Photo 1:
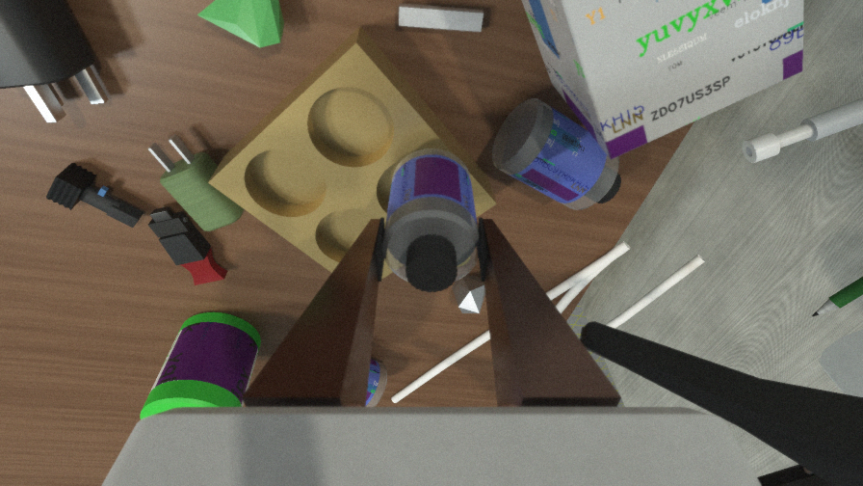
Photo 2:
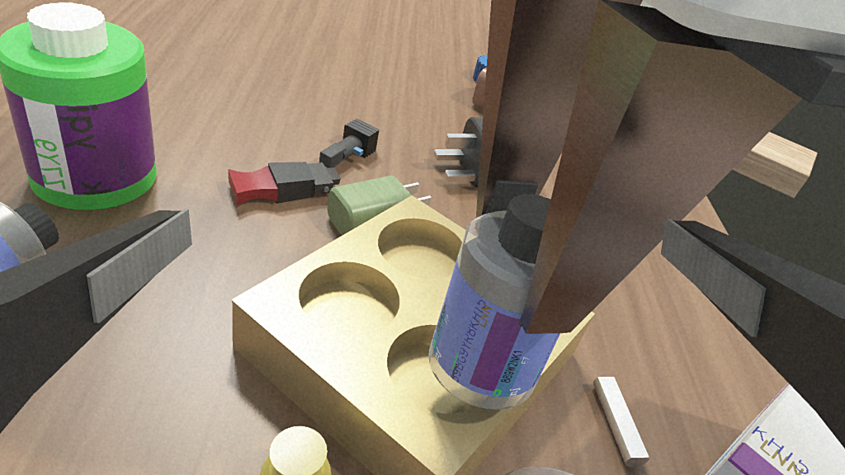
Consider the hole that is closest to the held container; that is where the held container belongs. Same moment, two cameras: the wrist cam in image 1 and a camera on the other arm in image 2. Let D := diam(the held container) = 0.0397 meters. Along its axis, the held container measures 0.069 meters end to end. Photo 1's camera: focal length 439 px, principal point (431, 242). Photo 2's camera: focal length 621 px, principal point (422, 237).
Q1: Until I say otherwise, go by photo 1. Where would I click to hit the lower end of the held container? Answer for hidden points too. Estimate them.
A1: (431, 182)
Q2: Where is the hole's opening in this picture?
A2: (414, 192)
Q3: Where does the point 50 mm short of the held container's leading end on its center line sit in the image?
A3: (431, 243)
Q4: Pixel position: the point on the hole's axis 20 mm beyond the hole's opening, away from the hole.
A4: (416, 214)
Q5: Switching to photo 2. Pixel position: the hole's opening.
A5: (440, 366)
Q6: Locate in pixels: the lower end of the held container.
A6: (481, 367)
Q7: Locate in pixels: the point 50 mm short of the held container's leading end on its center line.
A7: (522, 261)
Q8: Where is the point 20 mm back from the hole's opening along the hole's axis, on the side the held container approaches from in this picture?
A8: (452, 331)
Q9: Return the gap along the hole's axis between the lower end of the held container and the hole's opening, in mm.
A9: 9.0 mm
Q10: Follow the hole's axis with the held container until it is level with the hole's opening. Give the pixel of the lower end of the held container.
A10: (475, 382)
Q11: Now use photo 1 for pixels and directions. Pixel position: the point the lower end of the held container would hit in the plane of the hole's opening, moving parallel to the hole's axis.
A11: (430, 173)
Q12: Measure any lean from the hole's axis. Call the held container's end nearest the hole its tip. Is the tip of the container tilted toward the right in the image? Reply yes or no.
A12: yes
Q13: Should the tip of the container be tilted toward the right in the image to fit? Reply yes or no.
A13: no
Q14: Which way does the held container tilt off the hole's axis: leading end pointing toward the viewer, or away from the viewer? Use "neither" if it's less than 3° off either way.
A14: neither
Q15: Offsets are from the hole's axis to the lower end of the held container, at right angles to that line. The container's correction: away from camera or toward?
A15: Away from the camera.
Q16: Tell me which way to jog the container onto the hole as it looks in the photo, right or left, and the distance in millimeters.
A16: Left, 9.1 millimeters
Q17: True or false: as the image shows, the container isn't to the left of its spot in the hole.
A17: True
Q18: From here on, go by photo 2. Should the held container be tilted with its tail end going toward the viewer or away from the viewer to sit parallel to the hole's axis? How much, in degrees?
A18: toward, 4°
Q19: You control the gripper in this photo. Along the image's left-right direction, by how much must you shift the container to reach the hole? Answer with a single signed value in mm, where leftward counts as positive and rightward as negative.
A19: +14.0 mm
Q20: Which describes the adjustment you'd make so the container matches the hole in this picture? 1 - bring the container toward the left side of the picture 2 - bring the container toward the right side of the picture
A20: 1
